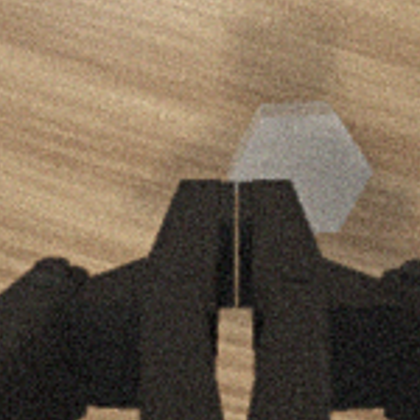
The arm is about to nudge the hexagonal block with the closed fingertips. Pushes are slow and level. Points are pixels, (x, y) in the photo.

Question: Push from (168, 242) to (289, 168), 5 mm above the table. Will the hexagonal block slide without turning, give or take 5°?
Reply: Yes.
